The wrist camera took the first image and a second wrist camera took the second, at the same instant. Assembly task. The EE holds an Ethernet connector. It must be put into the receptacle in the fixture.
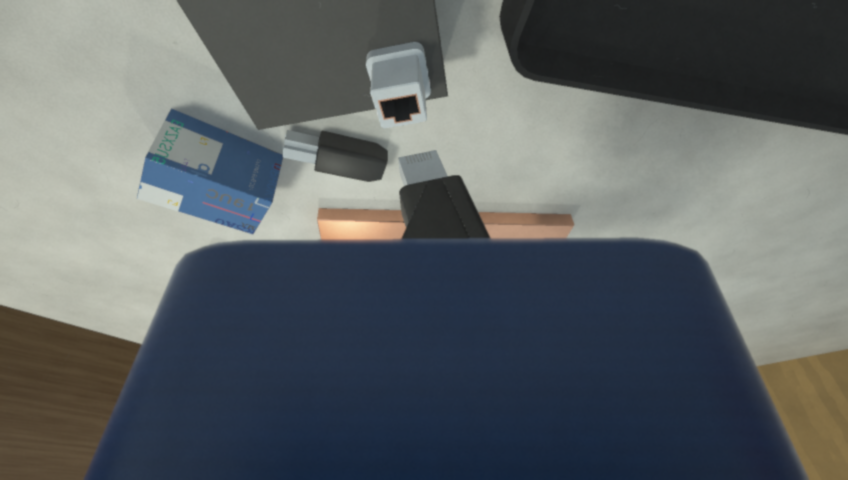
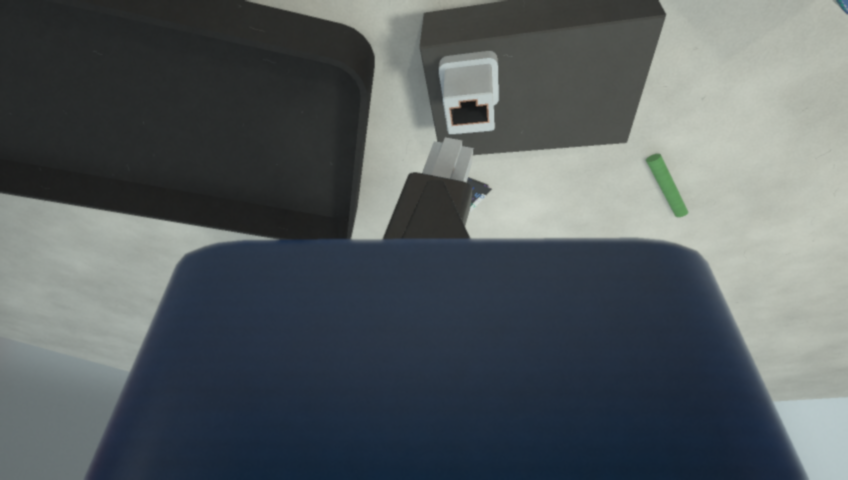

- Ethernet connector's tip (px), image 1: [417, 161]
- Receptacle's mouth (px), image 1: [399, 107]
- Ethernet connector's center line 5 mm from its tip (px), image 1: [421, 172]
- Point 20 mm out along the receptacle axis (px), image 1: [400, 148]
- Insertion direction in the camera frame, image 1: [-0.04, -0.80, 0.59]
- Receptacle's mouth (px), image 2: [469, 115]
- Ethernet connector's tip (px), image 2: [453, 152]
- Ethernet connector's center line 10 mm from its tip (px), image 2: [444, 177]
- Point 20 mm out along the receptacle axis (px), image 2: [469, 157]
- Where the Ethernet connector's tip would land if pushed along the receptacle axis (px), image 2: [455, 105]
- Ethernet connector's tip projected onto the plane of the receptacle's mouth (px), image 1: [415, 116]
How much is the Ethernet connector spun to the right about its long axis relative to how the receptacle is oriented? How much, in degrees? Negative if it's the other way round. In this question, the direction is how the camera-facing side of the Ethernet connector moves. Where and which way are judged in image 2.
8
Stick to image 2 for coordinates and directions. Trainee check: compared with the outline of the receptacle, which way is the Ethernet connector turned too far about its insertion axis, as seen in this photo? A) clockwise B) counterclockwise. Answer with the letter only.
A
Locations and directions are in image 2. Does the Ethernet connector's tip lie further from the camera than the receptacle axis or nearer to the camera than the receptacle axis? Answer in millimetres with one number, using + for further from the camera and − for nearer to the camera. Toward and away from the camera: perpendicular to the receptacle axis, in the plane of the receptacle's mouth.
-4.1
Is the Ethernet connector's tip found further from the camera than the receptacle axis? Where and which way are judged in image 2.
No
